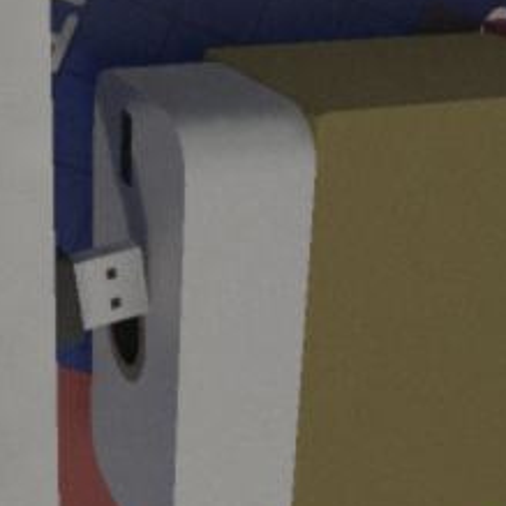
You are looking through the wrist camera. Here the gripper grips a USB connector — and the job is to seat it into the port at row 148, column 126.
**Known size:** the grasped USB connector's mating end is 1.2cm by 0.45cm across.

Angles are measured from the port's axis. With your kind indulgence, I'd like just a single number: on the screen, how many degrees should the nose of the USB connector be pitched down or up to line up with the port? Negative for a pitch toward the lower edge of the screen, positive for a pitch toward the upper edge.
-7.6°

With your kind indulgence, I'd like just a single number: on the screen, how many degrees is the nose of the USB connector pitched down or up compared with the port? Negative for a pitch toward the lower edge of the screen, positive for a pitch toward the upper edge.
+7.6°

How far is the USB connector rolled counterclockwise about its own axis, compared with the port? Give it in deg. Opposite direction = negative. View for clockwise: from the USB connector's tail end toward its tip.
3.1

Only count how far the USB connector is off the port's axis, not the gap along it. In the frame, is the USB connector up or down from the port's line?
It's down from the line in the frame.

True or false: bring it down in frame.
False

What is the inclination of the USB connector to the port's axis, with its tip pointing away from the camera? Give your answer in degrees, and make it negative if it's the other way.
-2.9

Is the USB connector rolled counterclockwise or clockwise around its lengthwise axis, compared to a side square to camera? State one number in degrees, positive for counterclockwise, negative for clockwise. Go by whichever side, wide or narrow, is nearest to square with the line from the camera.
-25.6

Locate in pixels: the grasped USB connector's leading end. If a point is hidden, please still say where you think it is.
(141, 274)

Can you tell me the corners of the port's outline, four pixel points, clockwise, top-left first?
(122, 109), (132, 117), (130, 187), (121, 178)

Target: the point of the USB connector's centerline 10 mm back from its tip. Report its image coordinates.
(84, 290)

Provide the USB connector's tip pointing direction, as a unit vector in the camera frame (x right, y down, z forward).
[0.93, -0.21, 0.29]

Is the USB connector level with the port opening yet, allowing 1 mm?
Yes

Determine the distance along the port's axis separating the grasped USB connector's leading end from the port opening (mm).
1.0

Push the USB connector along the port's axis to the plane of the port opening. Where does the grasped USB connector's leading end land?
(146, 273)

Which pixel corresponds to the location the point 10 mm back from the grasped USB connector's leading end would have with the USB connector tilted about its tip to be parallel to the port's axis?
(84, 282)
